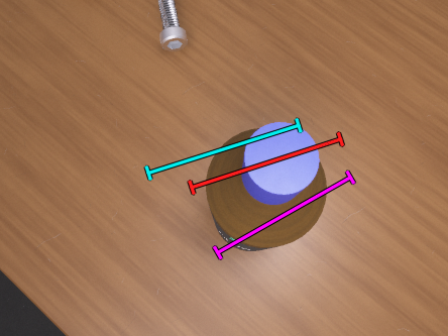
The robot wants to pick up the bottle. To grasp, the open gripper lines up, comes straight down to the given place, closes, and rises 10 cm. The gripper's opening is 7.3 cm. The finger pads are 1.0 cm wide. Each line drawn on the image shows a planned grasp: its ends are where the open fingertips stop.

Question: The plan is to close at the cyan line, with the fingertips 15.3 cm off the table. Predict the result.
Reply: A finger catches its edge, and pushes it aside.
